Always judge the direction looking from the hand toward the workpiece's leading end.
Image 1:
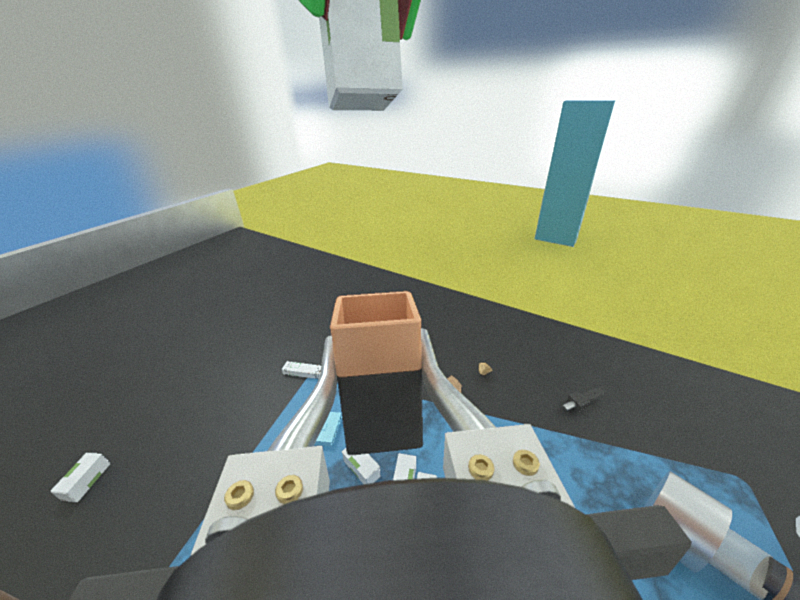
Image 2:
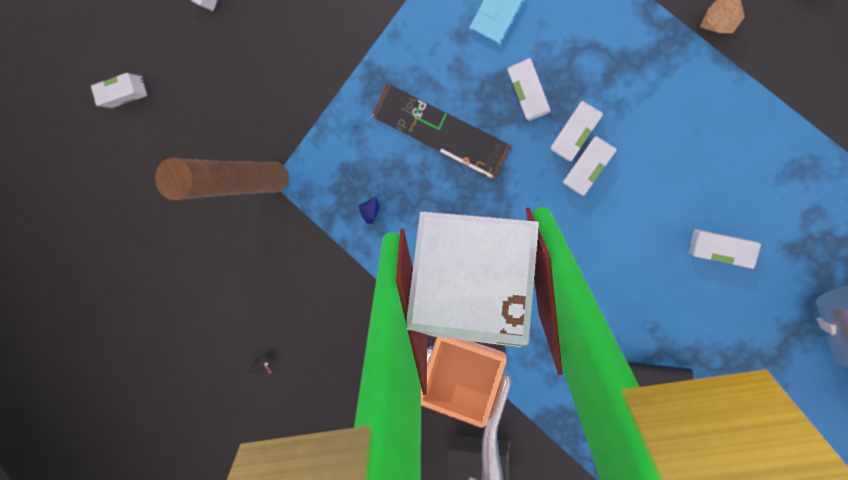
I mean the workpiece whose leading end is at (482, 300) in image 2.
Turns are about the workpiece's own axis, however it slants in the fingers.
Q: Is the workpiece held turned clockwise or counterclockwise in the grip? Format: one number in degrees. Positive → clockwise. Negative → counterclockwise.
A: 15.3
